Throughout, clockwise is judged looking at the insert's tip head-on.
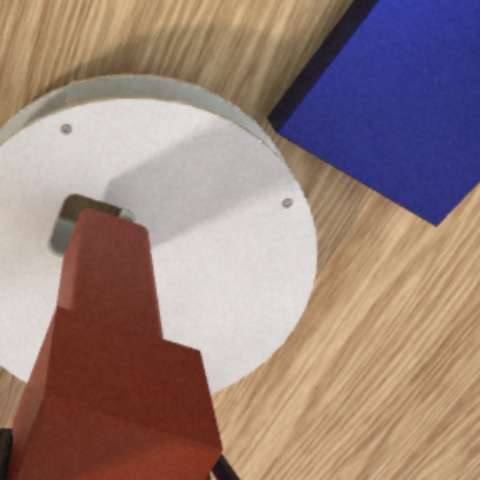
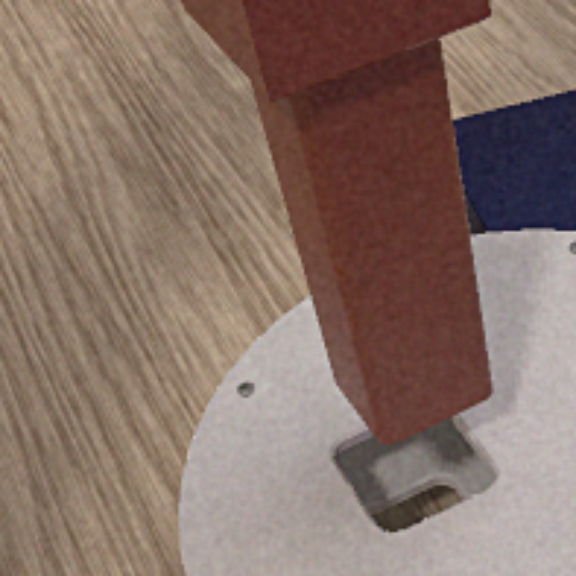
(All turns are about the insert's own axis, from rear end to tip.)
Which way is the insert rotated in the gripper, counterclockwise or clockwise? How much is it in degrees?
counterclockwise, 19°
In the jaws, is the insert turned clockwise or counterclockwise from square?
counterclockwise
